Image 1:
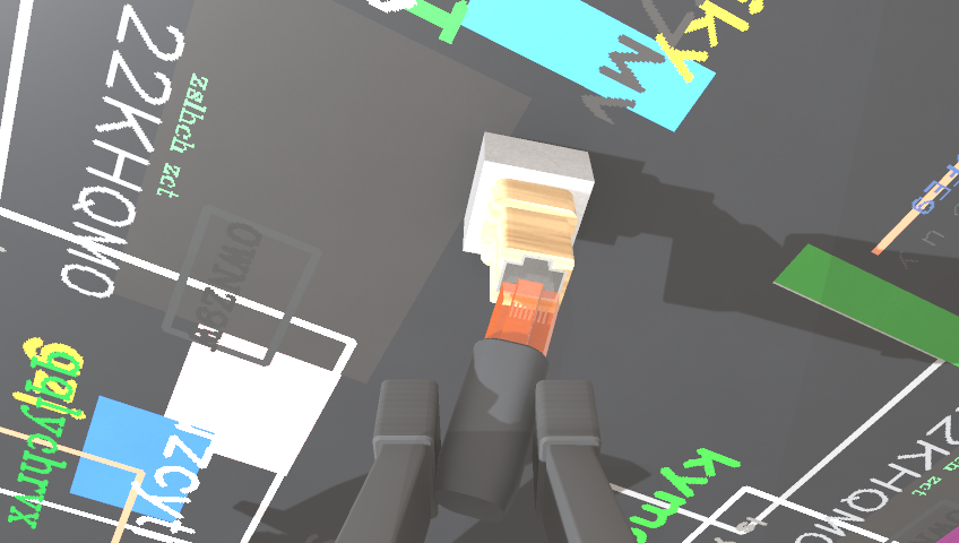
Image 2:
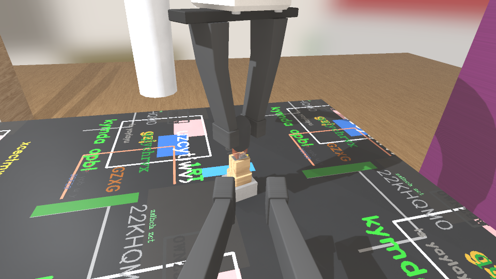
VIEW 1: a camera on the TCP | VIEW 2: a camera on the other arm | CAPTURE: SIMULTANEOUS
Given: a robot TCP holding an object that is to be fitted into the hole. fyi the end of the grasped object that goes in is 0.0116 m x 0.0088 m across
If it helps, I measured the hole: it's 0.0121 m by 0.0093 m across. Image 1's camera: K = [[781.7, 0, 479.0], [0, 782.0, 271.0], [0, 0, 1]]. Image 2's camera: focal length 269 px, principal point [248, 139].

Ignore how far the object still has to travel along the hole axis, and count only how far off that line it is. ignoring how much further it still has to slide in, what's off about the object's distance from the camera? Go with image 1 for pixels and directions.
it's too far

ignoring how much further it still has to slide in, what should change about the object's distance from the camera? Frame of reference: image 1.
make it closer
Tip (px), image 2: [239, 153]

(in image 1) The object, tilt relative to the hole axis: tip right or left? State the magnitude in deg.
Right, 17°

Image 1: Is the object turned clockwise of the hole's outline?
No.

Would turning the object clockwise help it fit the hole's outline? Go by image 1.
Yes.

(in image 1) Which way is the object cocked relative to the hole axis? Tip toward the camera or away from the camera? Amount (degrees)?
Toward, 19°

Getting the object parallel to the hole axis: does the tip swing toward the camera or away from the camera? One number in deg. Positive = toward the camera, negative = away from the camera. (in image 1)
-19
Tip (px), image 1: [531, 295]
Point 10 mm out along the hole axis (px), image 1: [533, 311]
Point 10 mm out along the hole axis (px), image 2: [239, 147]
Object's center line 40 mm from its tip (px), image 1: [476, 480]
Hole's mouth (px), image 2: [239, 156]
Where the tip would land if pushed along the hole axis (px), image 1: [530, 284]
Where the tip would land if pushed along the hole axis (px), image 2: [239, 157]
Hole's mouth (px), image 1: [531, 281]
